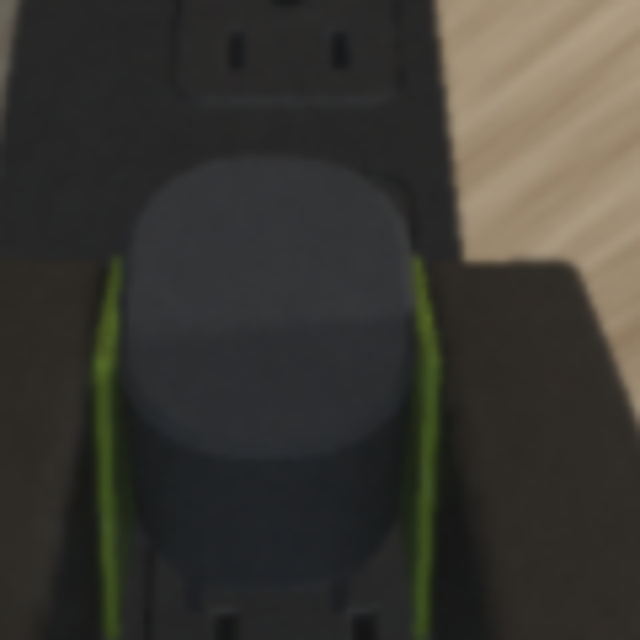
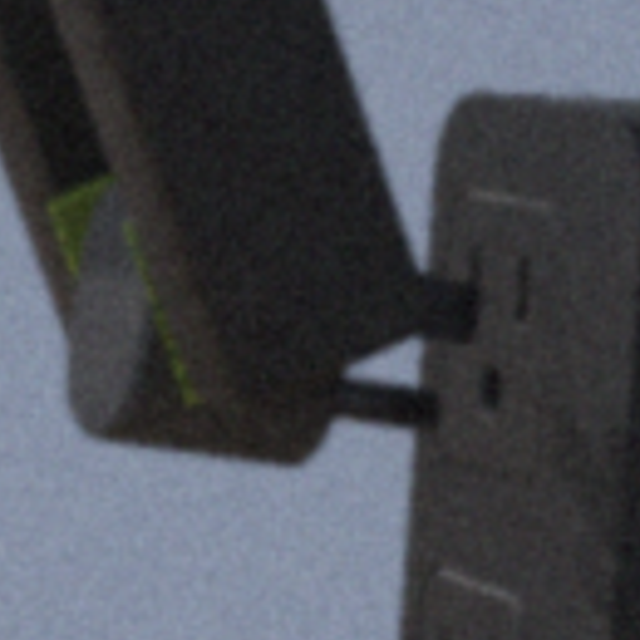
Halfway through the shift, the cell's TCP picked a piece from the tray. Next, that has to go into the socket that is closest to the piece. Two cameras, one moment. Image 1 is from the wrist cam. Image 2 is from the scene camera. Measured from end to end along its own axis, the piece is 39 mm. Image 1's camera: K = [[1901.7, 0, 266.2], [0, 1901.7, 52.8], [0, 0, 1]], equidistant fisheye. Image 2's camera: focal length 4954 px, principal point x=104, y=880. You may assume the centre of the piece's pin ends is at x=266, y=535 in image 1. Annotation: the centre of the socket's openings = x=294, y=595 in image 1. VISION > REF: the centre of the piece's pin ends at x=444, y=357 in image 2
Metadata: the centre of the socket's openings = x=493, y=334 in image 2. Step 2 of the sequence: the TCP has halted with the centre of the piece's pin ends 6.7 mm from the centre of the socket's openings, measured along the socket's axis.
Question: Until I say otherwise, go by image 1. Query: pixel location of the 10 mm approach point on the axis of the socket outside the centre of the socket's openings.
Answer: x=295, y=535
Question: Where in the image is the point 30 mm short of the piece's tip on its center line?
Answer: x=266, y=355
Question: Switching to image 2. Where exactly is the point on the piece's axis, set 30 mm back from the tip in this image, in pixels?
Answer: x=184, y=317
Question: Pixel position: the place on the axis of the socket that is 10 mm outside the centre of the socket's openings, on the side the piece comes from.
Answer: x=407, y=331
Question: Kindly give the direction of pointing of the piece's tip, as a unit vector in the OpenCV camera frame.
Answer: [0.92, 0.10, 0.37]
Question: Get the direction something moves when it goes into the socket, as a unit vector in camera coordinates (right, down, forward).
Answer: [0.94, -0.01, 0.35]
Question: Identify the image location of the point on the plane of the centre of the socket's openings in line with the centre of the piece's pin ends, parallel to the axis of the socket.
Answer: x=501, y=358
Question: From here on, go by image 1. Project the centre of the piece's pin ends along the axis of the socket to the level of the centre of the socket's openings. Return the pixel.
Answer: x=266, y=575
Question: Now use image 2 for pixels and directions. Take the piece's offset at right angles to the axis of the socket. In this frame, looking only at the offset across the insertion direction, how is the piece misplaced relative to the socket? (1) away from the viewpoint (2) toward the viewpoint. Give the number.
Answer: 2
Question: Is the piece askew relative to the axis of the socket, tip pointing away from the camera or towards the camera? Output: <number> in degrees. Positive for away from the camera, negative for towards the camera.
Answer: 1
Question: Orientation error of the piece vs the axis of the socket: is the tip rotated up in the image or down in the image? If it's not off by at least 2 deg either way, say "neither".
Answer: Down
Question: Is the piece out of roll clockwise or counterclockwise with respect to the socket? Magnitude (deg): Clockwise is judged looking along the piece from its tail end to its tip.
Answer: 0 deg
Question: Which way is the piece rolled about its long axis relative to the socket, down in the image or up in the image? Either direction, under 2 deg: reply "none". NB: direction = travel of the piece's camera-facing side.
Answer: none
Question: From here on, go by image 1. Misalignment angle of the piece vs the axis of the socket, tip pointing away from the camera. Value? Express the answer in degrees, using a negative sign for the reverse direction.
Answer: 7
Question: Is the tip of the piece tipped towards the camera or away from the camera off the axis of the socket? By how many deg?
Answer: Away, 7 deg
